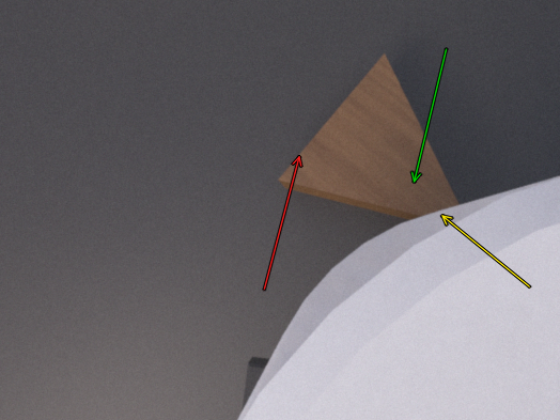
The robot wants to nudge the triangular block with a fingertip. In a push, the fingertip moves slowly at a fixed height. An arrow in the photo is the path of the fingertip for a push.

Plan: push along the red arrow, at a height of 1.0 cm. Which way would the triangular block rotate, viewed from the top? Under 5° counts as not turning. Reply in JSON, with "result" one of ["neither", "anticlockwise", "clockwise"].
{"result": "clockwise"}
